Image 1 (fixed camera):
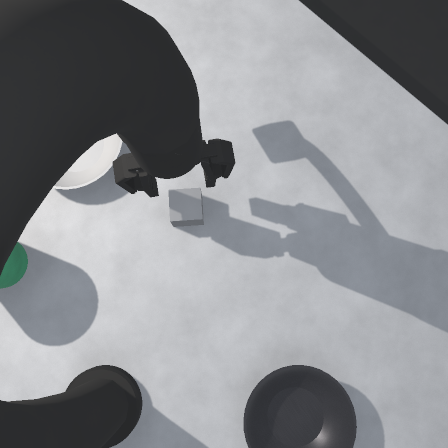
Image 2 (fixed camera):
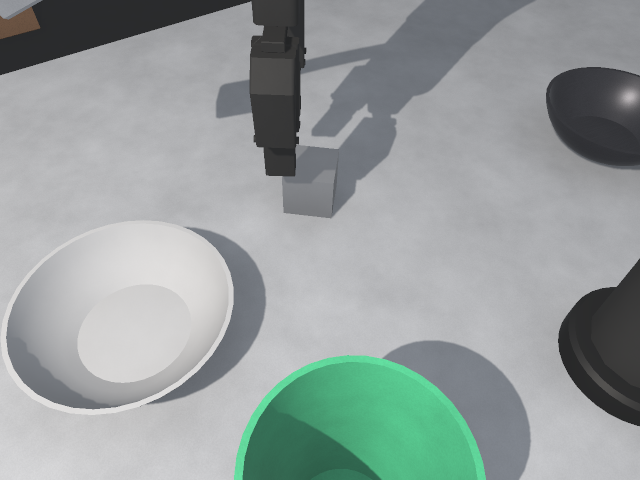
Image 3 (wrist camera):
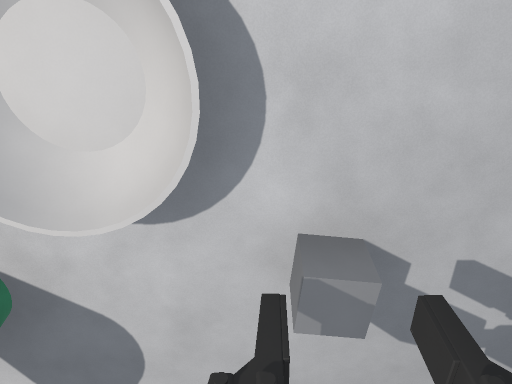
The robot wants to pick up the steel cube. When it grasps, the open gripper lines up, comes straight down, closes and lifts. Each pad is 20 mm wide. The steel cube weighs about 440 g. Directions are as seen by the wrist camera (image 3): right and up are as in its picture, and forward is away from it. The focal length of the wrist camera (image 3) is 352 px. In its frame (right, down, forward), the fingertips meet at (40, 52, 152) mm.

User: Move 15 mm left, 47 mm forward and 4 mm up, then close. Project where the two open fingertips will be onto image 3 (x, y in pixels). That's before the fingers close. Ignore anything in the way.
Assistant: (251, 275) and (349, 276)

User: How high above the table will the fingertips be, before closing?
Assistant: 17 mm

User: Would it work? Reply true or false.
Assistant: false
